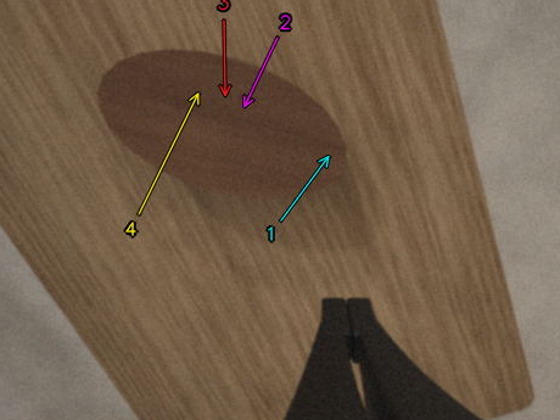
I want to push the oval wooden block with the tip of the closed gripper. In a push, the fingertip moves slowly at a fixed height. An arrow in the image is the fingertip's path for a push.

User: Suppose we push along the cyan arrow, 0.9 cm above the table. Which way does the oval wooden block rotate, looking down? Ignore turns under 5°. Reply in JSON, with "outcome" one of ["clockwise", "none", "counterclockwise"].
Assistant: {"outcome": "counterclockwise"}
